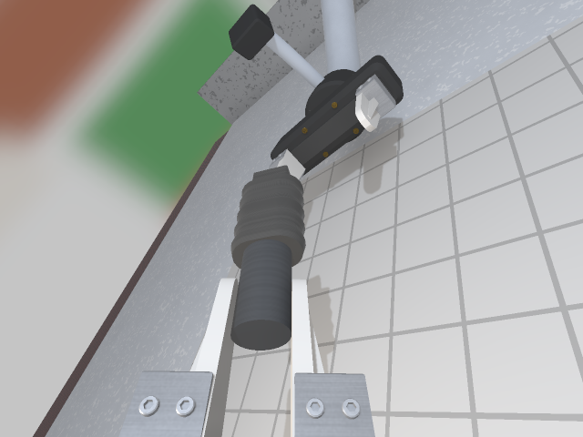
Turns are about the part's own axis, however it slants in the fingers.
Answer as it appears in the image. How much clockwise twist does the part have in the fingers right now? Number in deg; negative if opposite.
-17
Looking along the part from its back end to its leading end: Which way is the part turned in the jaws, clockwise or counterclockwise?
counterclockwise
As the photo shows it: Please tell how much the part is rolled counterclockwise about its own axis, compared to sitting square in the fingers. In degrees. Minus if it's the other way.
17
